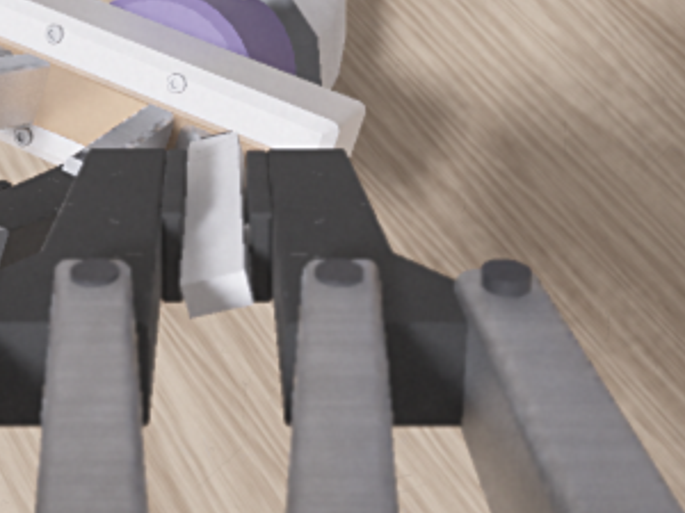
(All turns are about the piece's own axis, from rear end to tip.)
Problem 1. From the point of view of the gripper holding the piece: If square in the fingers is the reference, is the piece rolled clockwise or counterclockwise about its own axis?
Counterclockwise
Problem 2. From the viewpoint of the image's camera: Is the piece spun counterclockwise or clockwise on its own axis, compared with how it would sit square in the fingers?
Counterclockwise
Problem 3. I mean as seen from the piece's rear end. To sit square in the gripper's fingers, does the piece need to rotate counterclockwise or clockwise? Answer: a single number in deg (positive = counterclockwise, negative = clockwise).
-14.2
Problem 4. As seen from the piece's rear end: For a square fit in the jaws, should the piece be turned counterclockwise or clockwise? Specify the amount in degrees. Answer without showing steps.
14.2° clockwise
